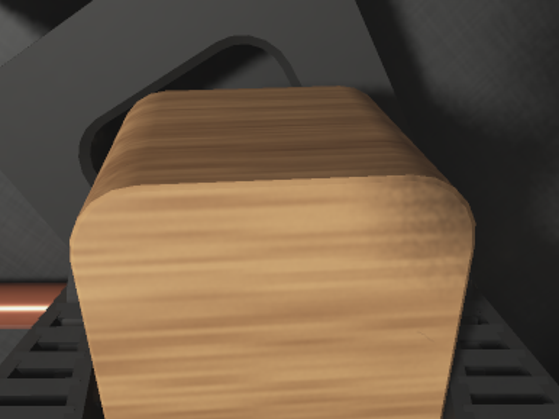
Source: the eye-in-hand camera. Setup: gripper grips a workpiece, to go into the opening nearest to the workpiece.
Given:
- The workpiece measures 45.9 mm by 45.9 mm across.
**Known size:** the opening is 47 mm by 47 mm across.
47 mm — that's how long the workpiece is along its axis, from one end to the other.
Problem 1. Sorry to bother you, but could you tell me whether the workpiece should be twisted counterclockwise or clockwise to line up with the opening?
Counterclockwise
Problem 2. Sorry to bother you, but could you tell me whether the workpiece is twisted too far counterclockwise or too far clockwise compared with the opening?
Clockwise
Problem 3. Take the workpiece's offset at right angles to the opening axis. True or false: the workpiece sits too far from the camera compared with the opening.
False
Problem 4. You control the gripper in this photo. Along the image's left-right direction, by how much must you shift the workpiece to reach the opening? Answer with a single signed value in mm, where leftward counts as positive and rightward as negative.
+8 mm
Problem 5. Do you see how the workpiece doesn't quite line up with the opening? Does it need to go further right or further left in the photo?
It needs to go further left.
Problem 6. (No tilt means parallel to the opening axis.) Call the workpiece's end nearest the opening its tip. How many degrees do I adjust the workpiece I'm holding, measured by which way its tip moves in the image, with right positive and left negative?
5°
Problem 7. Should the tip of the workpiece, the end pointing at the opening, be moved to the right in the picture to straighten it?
Yes
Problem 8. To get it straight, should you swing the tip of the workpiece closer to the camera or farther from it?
closer
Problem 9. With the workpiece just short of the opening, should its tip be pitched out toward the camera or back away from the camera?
Out toward the camera
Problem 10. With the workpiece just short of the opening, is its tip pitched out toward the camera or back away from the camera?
Back away from the camera
